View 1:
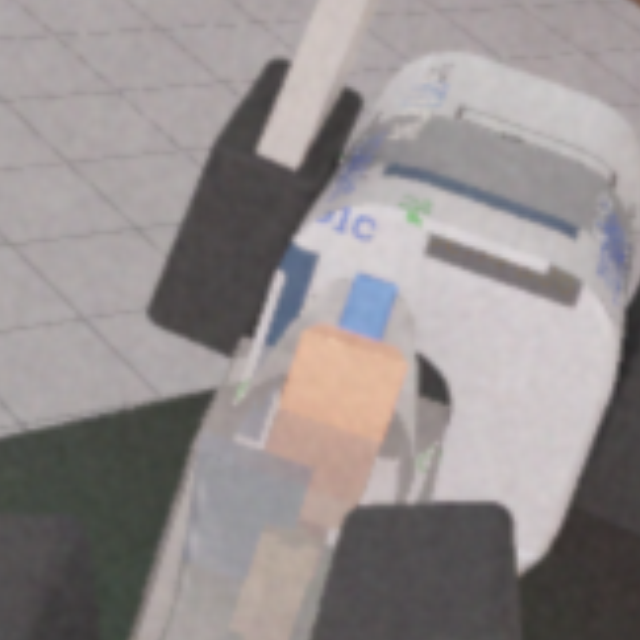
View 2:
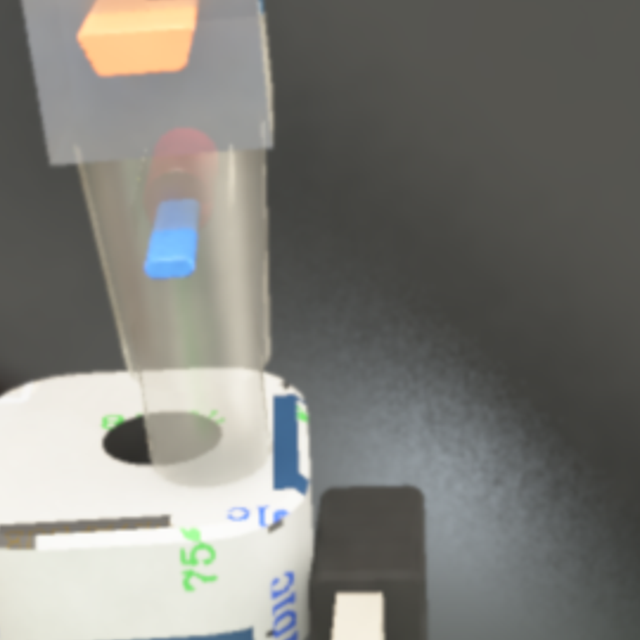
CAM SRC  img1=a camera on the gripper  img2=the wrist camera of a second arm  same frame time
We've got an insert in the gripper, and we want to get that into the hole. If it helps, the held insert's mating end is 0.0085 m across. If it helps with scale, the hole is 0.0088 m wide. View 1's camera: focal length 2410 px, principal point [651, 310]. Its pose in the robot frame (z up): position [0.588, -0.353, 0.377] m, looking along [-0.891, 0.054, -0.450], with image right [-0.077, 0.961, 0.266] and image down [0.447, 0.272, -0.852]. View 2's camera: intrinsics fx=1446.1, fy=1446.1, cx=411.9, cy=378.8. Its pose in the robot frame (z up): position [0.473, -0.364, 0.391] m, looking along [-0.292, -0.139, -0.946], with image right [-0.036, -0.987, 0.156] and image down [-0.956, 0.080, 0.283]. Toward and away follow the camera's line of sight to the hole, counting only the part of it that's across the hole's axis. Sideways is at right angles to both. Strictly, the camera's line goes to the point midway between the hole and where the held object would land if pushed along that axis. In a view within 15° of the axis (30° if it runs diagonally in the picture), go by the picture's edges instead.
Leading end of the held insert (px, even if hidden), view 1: [357, 333]
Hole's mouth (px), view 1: [391, 402]
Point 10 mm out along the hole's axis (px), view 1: [370, 455]
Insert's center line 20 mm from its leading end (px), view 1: [324, 437]
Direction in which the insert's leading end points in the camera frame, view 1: [-0.01, -0.32, 0.95]
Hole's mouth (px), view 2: [162, 437]
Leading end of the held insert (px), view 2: [212, 458]
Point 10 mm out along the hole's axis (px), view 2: [149, 311]
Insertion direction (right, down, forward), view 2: [0.01, 0.90, 0.43]
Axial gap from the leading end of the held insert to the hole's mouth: 0.3 mm
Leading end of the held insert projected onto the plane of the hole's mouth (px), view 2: [212, 462]
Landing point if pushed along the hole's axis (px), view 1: [358, 331]

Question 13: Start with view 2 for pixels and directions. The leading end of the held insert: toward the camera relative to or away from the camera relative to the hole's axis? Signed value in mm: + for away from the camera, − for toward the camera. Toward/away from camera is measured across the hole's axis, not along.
-4.6

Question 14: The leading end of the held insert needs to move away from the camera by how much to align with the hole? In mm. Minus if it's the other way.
4.6

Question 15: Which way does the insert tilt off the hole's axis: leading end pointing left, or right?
Right
